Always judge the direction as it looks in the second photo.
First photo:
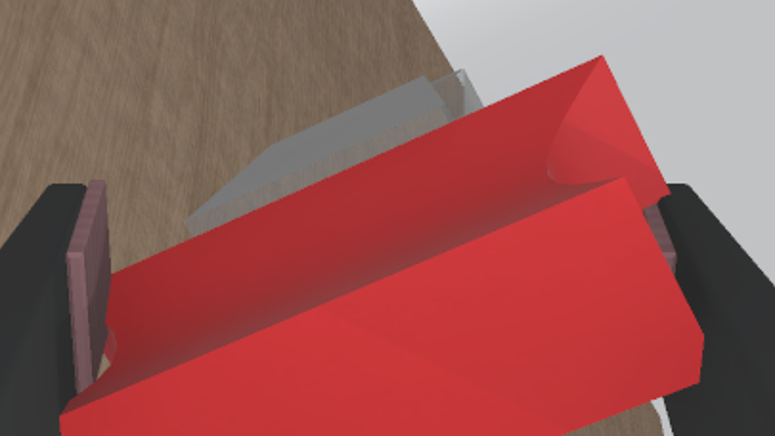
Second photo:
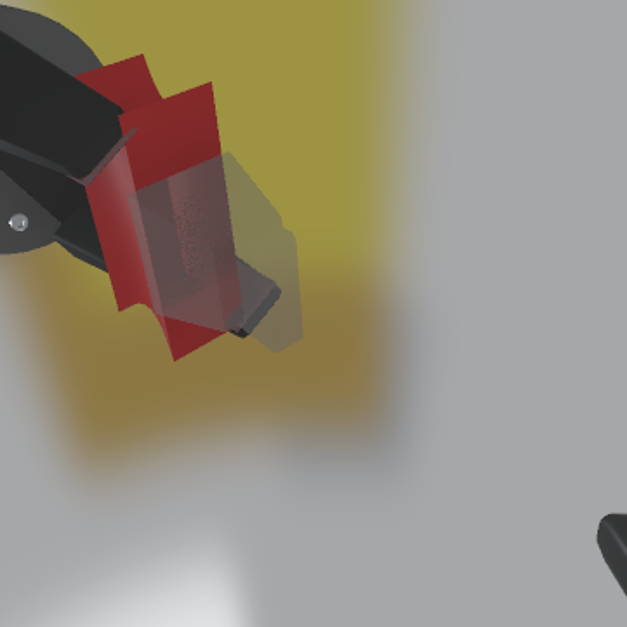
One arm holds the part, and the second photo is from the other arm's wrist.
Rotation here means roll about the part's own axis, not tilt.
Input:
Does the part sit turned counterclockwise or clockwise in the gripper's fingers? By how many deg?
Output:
clockwise, 28 deg
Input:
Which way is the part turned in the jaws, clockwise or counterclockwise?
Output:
clockwise
